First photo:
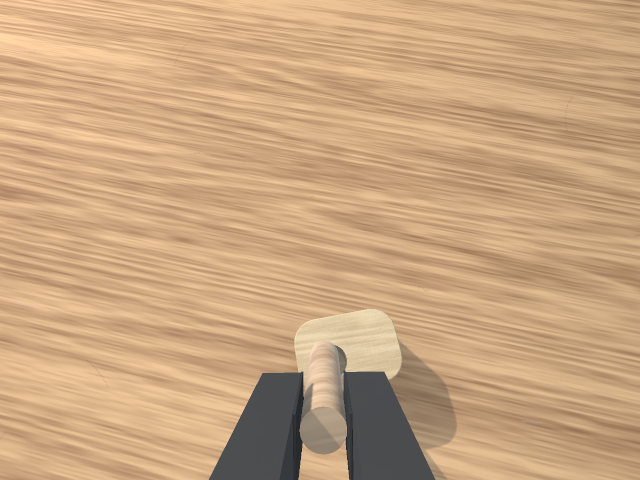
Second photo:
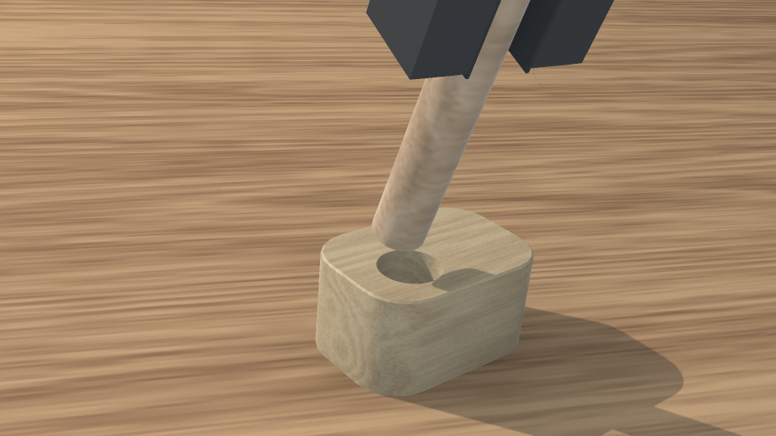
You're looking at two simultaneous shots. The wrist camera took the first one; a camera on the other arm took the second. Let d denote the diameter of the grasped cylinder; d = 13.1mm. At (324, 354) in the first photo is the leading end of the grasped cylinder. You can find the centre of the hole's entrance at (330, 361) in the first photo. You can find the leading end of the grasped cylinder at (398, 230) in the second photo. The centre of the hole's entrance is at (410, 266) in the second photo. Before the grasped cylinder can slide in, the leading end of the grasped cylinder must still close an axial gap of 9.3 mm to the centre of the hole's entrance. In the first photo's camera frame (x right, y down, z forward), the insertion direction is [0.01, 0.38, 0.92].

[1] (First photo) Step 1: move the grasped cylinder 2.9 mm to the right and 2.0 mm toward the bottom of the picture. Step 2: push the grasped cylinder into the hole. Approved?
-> No. Tilt the grasped cylinder's top 22° toward the top of the picture, pivoting on its bottom. Then make that move, and push it straight in.
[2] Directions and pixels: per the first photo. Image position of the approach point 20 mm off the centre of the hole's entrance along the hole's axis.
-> (330, 356)
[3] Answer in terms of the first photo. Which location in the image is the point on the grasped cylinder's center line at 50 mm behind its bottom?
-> (323, 394)
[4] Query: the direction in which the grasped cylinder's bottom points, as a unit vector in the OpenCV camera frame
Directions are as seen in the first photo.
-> [0.01, 0.01, 1.00]
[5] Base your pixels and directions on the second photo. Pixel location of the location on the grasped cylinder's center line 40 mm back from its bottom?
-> (450, 103)
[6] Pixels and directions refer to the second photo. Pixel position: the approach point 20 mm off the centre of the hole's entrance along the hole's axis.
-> (418, 191)
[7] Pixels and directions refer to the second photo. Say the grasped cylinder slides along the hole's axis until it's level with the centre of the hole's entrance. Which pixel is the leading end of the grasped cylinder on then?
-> (395, 264)
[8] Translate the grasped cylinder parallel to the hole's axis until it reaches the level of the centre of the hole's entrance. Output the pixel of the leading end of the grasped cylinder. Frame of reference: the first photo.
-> (324, 357)
